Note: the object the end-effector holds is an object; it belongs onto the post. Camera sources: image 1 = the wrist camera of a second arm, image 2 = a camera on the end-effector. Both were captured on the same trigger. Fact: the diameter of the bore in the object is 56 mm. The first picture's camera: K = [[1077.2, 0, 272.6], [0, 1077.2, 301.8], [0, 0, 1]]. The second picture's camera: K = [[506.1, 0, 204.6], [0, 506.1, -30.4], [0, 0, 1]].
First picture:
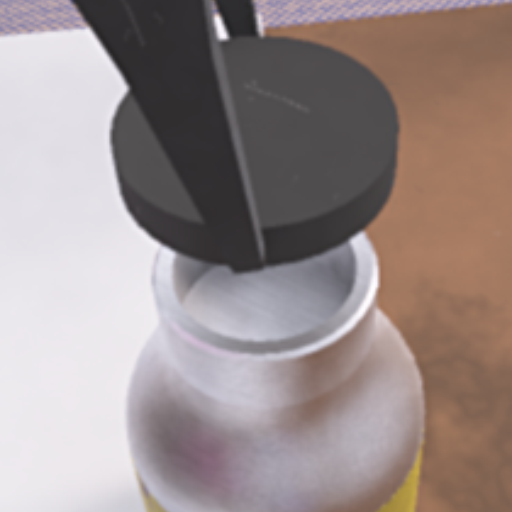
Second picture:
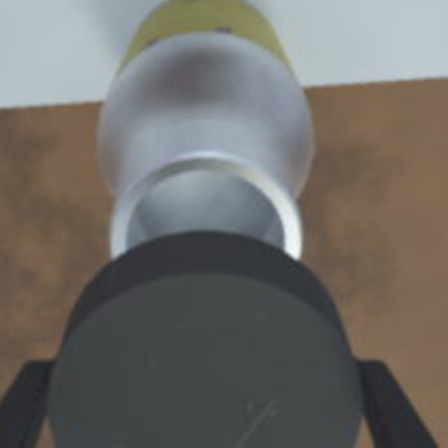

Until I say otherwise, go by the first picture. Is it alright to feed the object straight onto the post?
Yes. It's lined up and straight, so guide it straight on.

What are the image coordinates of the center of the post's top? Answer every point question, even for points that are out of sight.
[264, 267]

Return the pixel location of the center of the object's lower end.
[256, 165]

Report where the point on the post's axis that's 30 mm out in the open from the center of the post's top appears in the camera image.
[257, 176]

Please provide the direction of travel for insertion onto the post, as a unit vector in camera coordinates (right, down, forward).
[0.04, 0.64, 0.77]

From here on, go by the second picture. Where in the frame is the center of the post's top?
[205, 243]

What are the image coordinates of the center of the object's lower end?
[204, 355]

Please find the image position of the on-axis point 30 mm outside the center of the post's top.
[205, 339]

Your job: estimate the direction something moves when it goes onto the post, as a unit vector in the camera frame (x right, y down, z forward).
[0.00, -0.17, 0.99]

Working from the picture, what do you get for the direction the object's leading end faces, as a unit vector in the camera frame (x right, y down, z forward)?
[0.00, -0.18, 0.98]

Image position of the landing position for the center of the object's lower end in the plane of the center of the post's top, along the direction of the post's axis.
[204, 244]

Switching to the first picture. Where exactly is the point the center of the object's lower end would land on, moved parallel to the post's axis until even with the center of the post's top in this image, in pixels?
[264, 267]
